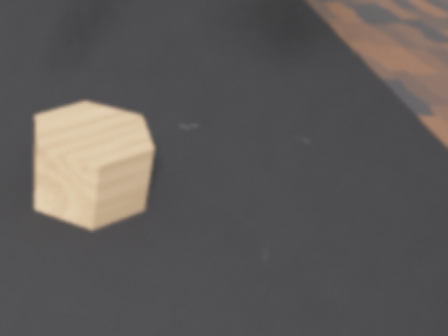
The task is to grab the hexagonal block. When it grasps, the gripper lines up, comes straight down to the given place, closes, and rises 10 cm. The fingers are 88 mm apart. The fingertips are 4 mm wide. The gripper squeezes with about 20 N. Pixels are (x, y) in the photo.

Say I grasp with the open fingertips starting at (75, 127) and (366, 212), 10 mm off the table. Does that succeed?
No
